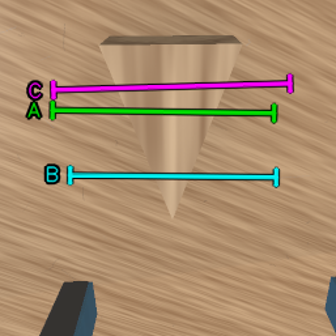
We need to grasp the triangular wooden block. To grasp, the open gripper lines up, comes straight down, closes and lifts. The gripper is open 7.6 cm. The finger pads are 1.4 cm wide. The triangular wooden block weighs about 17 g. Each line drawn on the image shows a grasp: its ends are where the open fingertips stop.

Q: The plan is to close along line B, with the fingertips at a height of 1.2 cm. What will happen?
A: It's held firmly, and lifts cleanly.
